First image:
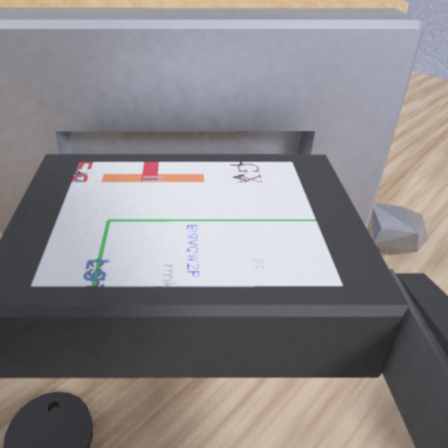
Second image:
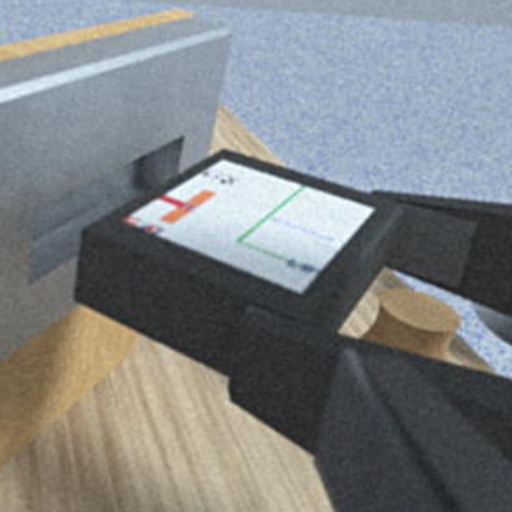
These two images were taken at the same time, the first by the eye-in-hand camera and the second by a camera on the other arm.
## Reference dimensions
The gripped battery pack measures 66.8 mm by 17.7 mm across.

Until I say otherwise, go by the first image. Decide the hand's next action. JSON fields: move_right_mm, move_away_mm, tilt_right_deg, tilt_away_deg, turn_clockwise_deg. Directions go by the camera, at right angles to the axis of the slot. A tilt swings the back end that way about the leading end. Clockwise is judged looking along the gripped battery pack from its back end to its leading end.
{"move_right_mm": 0.0, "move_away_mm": 0.6, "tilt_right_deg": 0, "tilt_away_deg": 0, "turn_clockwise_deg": 0}

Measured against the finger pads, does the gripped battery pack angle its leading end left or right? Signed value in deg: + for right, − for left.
-1

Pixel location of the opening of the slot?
(185, 162)

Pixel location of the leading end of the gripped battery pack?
(185, 182)

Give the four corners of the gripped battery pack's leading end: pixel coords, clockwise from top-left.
(52, 155), (318, 156), (308, 207), (62, 207)

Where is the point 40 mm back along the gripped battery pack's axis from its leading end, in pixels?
(186, 308)

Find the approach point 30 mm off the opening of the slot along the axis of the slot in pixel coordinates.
(186, 233)

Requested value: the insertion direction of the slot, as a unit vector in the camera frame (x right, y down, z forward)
[-0.01, -0.54, 0.84]

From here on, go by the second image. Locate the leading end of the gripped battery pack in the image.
(153, 213)

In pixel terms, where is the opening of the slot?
(115, 201)

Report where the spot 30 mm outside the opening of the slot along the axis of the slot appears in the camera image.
(226, 243)

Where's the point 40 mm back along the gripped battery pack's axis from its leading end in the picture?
(316, 276)

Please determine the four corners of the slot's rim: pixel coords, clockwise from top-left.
(34, 209), (184, 134), (174, 195), (28, 286)

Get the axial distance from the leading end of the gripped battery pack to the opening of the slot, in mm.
11 mm

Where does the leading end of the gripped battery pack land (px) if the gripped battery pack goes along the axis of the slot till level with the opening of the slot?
(116, 199)

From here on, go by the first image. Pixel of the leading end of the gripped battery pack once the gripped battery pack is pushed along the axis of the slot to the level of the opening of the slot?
(185, 160)

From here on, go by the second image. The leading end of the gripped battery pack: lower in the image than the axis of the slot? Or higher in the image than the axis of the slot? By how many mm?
Higher, 1 mm
